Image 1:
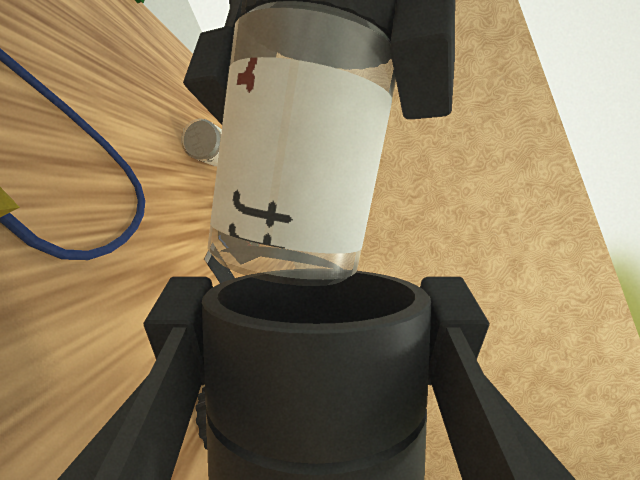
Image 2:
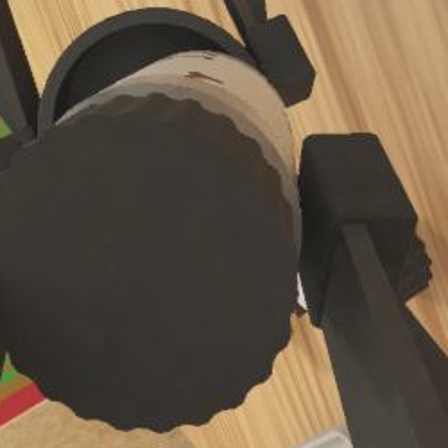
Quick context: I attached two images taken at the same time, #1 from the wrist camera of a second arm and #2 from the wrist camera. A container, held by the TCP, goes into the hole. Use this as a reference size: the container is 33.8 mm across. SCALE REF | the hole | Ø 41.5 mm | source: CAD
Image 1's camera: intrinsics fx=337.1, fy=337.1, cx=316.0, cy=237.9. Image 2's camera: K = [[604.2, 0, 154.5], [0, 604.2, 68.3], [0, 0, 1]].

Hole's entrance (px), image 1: (316, 289)
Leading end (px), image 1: (282, 262)
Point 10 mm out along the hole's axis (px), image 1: (316, 244)
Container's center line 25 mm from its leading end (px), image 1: (301, 152)
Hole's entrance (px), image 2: (155, 126)
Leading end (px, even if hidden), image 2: (202, 137)
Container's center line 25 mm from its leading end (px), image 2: (182, 174)
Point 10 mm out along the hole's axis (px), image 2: (155, 137)
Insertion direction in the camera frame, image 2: [0.01, -0.10, 0.99]
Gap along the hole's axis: 0.50 cm
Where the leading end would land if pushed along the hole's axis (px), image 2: (200, 131)
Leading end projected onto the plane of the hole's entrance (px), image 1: (283, 284)

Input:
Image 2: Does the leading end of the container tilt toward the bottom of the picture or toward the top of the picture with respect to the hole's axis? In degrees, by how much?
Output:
1° up

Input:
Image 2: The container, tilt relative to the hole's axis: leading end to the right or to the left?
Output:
Right

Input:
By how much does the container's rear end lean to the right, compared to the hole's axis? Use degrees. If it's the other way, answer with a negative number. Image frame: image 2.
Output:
-11

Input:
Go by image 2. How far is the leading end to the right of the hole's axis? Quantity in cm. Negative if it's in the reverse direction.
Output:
+0.90

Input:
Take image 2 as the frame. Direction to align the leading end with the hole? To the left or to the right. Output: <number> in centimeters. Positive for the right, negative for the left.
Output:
-0.90

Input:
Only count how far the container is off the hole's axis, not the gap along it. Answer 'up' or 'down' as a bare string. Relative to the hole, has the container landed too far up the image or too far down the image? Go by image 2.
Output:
down

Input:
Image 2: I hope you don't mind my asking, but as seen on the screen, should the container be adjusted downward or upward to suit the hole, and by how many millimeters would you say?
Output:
Upward, 1.1 mm
